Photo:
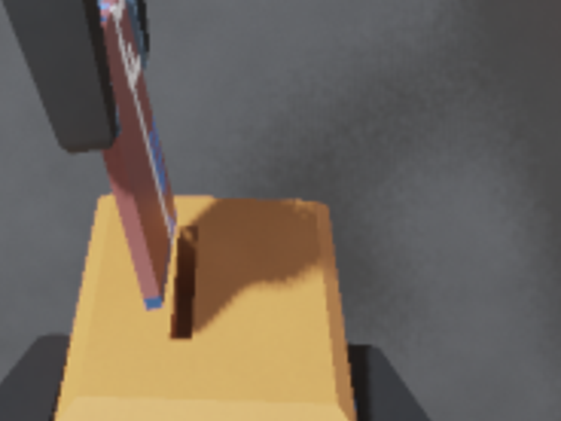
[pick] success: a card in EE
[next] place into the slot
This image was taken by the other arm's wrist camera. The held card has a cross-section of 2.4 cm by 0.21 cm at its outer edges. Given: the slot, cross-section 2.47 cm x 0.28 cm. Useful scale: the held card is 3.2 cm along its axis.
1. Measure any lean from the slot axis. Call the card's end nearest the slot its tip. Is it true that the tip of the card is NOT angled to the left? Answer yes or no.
yes

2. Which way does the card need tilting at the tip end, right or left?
Left

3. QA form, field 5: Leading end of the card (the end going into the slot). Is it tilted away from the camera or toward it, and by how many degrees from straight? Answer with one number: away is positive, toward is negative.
-8.5°

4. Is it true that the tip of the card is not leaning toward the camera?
No

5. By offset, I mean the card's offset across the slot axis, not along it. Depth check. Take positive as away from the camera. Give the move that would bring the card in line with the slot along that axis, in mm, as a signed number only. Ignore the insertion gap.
+2.6

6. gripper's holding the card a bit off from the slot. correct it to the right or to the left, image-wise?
to the right

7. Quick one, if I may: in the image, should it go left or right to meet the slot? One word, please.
right
